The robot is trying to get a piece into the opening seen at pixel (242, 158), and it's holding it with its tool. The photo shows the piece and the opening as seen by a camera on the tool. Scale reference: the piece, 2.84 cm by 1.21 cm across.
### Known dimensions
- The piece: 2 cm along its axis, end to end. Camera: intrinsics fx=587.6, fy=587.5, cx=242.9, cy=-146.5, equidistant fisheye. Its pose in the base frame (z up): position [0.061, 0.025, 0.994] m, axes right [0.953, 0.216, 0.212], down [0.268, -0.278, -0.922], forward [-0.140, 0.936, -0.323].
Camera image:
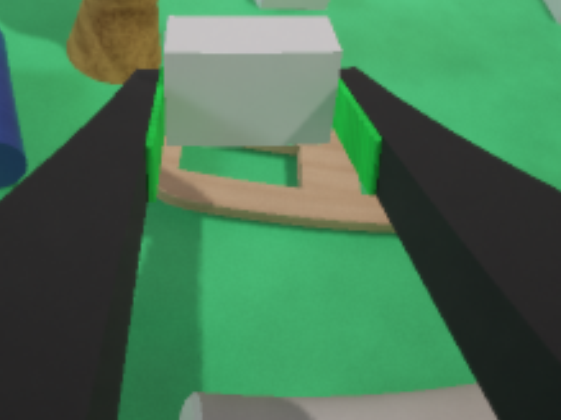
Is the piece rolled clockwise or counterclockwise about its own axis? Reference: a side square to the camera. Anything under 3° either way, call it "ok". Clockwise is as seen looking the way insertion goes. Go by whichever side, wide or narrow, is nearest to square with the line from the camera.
counterclockwise
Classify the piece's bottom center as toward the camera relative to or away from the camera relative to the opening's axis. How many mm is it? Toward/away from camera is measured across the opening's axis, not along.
toward, 28.0 mm
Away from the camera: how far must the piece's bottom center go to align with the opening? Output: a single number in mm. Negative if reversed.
28.0
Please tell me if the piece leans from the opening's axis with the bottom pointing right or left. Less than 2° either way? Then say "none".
right
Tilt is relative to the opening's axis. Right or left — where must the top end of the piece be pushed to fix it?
It must be pushed to the right.
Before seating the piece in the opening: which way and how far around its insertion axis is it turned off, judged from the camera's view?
counterclockwise 4°
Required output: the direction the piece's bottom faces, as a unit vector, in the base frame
[0.20, -0.08, -0.98]
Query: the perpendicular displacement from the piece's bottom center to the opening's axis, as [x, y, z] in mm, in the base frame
[1.5, 28.0, 0.0]
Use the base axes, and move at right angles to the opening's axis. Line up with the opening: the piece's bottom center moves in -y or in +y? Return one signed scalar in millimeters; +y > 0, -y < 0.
28.0
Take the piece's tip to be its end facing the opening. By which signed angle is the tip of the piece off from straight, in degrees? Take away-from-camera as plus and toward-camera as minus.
-5°
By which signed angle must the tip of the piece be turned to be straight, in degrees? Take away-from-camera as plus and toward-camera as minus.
+5°
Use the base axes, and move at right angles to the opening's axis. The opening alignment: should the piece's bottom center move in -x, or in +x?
+x
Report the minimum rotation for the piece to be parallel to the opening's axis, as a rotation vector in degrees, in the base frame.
[5, 11, 0]
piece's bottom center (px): [246, 126]
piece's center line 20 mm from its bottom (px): [251, 33]
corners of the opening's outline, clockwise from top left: [184, 126], [300, 145], [303, 188], [178, 169]
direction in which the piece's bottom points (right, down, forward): [-0.04, 0.98, 0.21]
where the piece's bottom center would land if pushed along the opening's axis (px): [208, 238]
